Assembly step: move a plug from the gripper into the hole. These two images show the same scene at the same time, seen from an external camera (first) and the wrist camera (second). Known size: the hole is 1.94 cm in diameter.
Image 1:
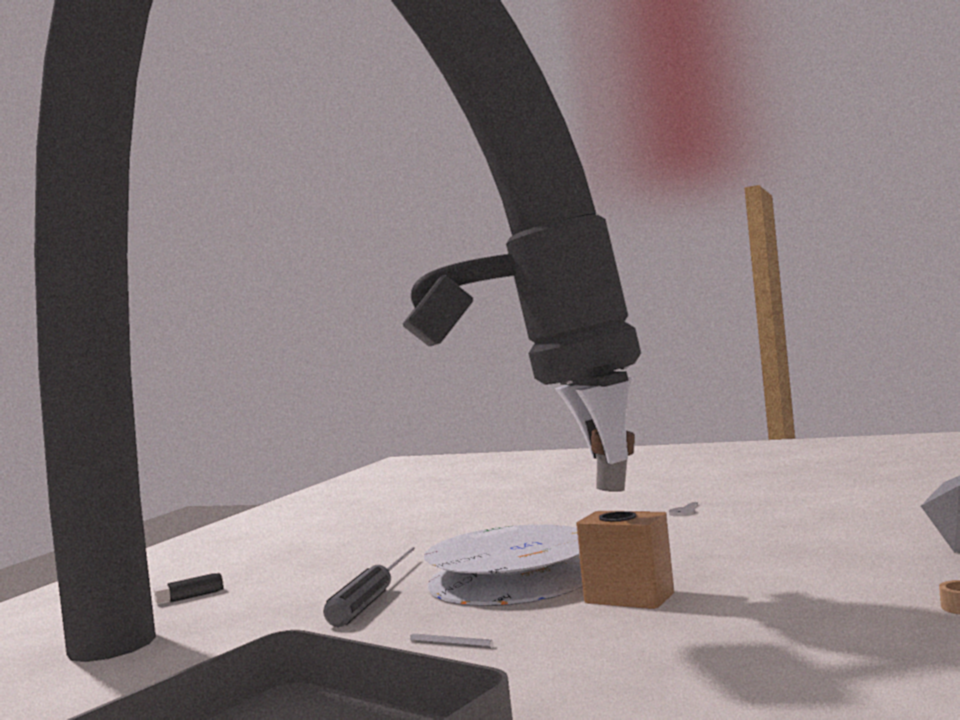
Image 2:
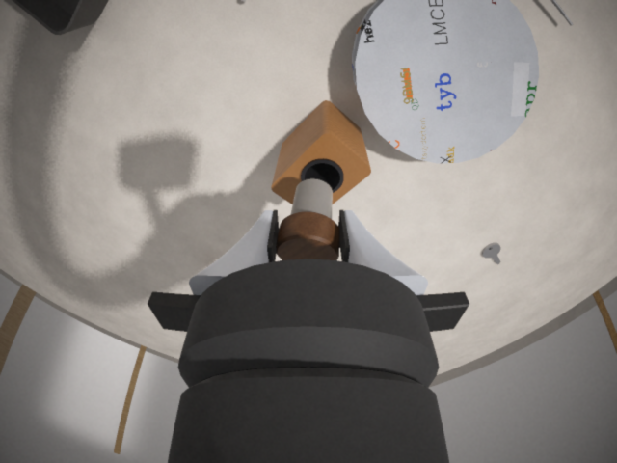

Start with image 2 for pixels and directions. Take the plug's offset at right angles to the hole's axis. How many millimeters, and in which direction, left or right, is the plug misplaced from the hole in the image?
4 mm, left
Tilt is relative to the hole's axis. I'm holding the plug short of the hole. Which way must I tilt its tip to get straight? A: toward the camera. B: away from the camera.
B
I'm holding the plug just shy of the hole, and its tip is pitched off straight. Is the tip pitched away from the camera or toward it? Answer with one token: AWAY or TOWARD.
TOWARD
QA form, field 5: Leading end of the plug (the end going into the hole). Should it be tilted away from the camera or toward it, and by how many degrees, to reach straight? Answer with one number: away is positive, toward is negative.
8°
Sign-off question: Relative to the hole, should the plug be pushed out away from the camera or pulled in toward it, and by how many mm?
Out away from the camera, 4 mm
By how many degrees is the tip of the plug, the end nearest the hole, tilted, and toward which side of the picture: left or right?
3° to the right
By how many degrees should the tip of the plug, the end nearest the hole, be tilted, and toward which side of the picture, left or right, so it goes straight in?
3° to the left
